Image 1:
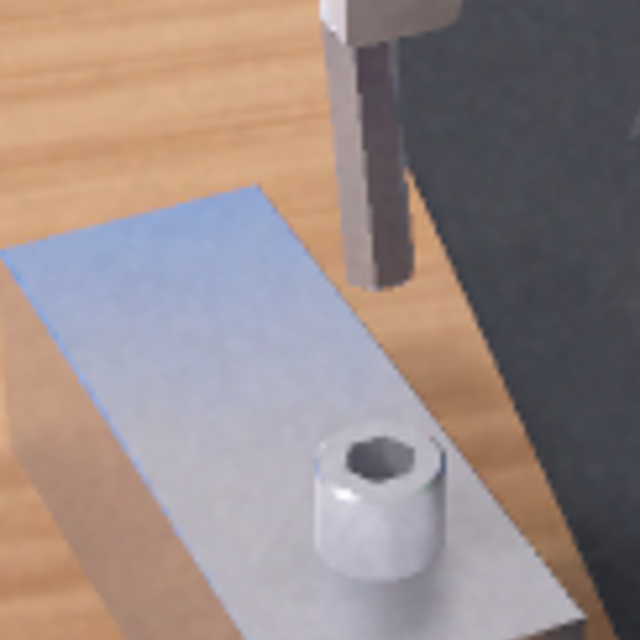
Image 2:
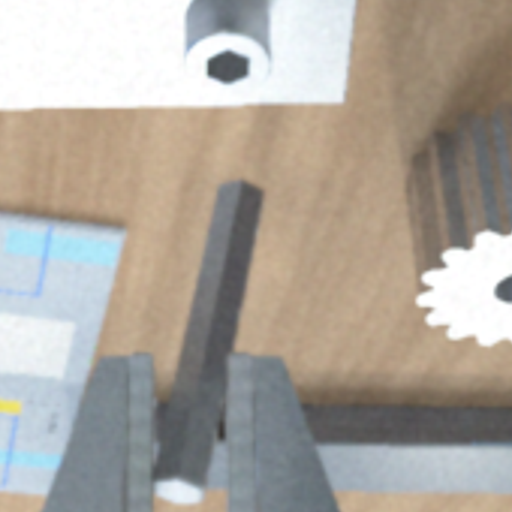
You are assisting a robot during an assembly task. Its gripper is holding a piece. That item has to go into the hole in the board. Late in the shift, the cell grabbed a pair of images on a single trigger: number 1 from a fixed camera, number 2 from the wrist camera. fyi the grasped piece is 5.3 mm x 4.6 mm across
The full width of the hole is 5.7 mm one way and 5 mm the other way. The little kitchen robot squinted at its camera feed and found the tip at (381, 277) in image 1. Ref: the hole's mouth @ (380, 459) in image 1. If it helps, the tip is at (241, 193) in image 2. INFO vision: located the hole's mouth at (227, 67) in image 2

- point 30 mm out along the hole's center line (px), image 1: (379, 116)
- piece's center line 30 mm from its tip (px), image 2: (185, 456)
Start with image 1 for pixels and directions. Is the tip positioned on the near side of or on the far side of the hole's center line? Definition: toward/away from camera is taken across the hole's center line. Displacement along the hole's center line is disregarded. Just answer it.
near side
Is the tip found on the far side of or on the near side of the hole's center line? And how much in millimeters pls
near side, 1.2 mm
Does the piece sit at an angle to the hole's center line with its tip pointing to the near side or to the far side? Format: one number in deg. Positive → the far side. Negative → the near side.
-9.7
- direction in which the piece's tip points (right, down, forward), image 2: [0.19, -0.84, 0.50]
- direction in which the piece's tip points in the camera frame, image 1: [0.07, 0.96, 0.29]
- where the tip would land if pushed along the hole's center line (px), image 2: (238, 70)
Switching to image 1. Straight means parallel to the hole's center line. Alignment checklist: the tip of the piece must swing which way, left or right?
left
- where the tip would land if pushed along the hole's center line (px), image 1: (381, 469)
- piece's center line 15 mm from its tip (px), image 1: (363, 84)
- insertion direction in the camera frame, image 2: [0.00, -0.85, 0.52]
